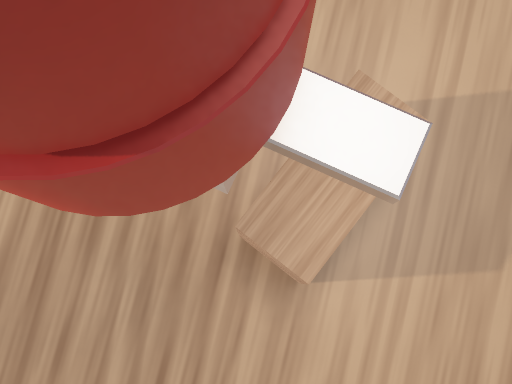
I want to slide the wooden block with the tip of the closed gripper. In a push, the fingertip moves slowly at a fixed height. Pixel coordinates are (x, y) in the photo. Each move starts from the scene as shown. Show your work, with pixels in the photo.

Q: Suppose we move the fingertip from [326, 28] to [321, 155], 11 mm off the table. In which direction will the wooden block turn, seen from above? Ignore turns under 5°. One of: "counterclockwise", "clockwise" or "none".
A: Center of mass: [326, 185]
Looking along the push, its line passes 1 mm right of the center of mass.
The fingertip meets that side 55° from head-on, so it slides along it, and the force ends up left of the center of mass.
That turns it clockwise.
Answer: clockwise

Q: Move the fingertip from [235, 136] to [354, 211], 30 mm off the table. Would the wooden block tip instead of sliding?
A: Center of mass: [326, 185]
The push is 30 mm up, and the edge of the base is 22 mm past the center of mass.
Tipping takes table friction over about 0.7, and most tables have less.
Answer: No
